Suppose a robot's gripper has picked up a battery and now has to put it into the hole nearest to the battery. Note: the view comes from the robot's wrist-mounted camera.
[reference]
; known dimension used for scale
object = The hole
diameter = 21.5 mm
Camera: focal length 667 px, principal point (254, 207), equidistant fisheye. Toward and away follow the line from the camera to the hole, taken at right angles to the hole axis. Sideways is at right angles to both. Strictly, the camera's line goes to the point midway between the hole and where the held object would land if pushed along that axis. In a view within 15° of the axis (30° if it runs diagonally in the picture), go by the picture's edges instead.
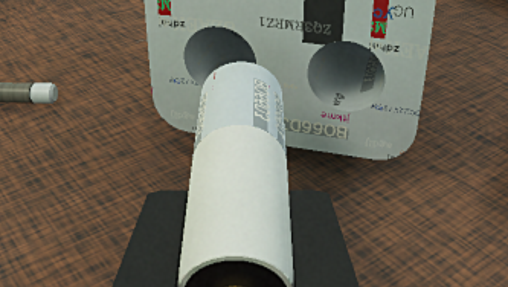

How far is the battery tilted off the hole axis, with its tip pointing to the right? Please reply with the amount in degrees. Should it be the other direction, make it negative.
-13

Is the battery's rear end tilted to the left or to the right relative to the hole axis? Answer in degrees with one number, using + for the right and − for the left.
13

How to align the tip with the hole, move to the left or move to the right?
Left

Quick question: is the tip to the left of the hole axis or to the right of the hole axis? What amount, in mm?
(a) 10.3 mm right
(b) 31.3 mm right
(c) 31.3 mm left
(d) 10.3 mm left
a
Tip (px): (241, 97)
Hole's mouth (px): (219, 61)
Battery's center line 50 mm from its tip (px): (237, 224)
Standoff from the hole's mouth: 16.2 mm
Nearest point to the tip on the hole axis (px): (201, 87)
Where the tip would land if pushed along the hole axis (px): (257, 69)
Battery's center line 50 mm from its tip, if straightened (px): (174, 215)
